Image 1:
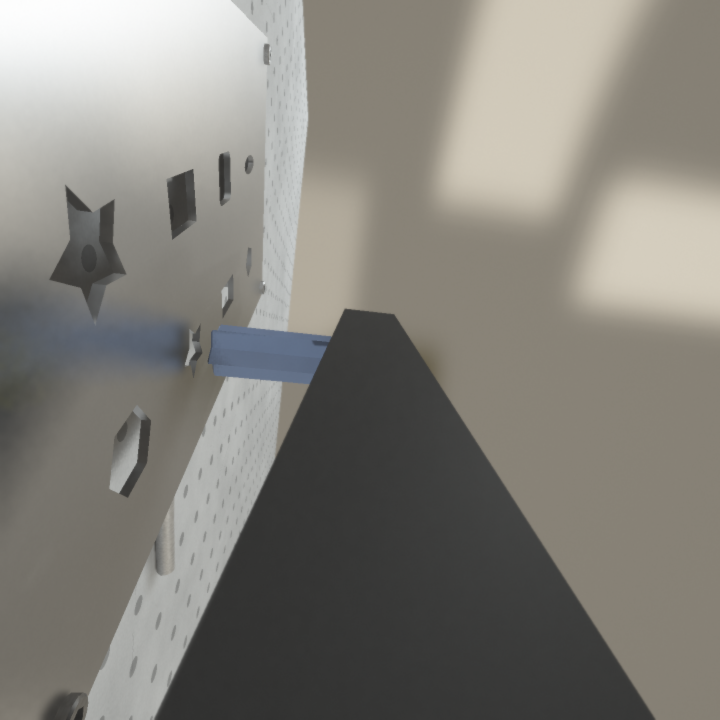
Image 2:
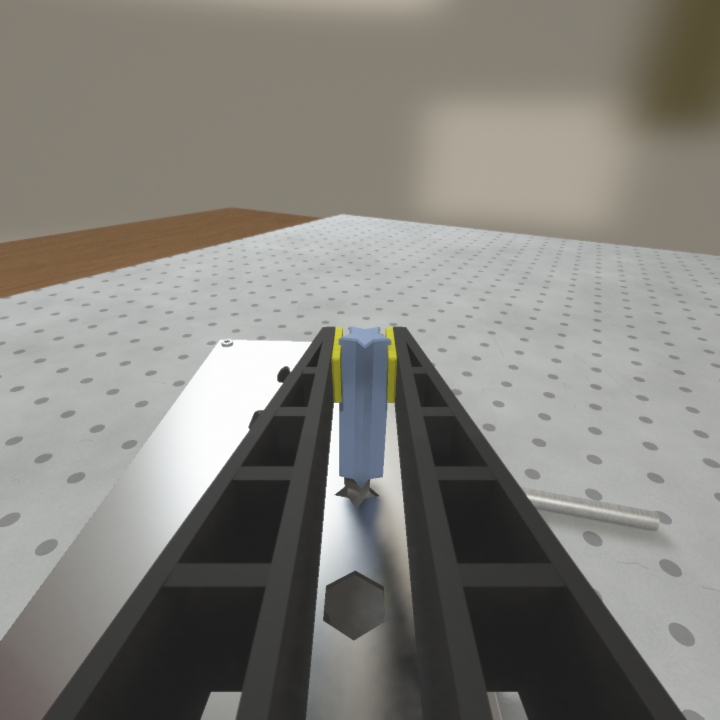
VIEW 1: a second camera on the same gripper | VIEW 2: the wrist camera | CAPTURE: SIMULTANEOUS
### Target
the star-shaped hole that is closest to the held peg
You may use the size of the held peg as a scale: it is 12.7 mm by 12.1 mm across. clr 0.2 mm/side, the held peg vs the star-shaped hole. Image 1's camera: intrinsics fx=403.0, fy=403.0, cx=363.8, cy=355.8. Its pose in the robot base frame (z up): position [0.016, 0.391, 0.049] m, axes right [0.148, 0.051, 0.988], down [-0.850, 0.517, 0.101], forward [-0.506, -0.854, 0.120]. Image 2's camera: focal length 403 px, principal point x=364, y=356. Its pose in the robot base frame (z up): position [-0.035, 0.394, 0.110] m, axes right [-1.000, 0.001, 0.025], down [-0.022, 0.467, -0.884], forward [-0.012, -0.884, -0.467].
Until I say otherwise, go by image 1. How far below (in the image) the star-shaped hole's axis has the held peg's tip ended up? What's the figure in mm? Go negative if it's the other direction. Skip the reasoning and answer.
-1
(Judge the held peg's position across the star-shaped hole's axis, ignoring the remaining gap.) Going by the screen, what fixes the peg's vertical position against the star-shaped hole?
Bring it lower
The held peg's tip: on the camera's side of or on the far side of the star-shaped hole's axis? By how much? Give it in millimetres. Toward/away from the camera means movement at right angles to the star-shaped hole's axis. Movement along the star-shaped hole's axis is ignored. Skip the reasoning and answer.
far side, 3 mm
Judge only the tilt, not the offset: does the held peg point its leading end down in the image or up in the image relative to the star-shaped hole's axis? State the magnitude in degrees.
0.0°
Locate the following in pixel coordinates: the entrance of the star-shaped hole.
x=194, y=350
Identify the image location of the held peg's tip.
x=214, y=348
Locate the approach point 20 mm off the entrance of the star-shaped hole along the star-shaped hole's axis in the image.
x=282, y=358
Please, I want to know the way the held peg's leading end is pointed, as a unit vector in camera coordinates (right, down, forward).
[-0.99, -0.10, -0.12]
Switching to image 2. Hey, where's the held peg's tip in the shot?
x=361, y=472
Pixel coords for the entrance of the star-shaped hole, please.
x=356, y=489
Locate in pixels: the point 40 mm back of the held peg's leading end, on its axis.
x=364, y=351
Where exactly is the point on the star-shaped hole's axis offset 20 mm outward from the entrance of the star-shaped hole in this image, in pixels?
x=358, y=435
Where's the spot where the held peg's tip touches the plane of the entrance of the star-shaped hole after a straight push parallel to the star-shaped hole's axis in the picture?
x=360, y=481
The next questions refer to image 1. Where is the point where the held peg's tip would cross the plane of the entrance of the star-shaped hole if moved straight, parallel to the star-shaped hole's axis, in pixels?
x=199, y=347
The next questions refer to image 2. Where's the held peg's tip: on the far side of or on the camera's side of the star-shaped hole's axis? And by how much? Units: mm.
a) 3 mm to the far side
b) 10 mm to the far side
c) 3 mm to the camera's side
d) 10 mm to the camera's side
a
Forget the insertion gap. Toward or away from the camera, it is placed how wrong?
Too far away from the camera
